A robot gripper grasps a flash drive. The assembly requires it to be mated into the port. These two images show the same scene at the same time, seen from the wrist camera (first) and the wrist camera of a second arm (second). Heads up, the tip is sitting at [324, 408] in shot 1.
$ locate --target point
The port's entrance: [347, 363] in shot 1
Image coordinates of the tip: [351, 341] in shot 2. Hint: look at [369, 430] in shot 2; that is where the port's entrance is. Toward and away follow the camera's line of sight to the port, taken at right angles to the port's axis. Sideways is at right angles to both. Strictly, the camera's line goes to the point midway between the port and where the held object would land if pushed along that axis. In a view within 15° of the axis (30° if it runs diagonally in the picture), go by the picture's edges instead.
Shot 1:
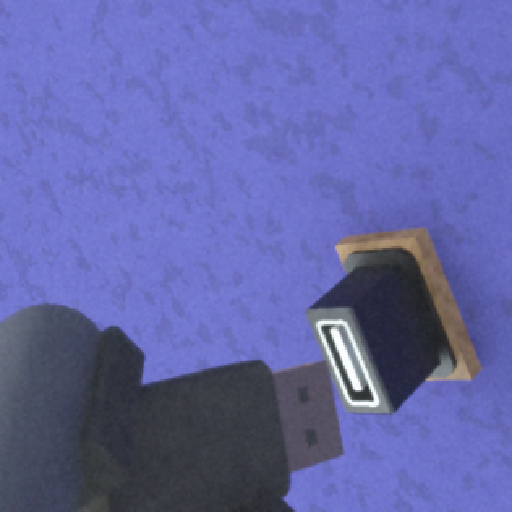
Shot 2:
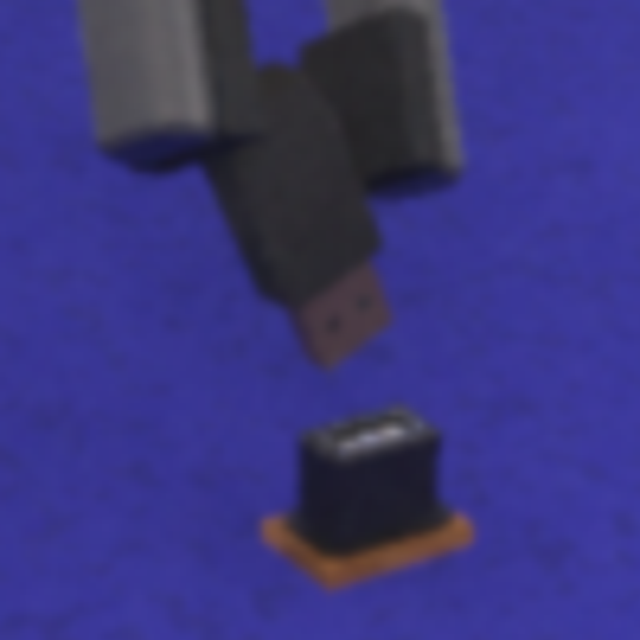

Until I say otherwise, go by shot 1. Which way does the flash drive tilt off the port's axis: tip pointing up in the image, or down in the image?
down
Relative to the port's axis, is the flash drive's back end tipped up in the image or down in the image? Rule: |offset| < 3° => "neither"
up
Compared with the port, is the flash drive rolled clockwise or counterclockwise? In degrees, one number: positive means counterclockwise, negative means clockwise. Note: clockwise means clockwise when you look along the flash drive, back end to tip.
5
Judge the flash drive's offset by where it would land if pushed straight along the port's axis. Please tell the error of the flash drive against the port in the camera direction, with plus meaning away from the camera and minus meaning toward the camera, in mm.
-3.7 mm
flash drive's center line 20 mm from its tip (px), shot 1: [212, 442]
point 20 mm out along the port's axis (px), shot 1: [259, 447]
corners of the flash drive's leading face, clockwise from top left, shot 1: [304, 363], [328, 359], [346, 454], [321, 456]
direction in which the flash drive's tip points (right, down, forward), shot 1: [0.69, 0.02, 0.72]
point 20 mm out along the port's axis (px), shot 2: [370, 291]
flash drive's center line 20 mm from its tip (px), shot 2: [301, 219]
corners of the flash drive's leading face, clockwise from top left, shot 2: [305, 361], [374, 310], [396, 322], [327, 373]
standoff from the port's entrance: 11.0 mm
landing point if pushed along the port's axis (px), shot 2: [351, 416]
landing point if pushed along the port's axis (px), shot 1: [371, 362]
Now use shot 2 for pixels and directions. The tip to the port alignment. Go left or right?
right
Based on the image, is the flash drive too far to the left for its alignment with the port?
Yes
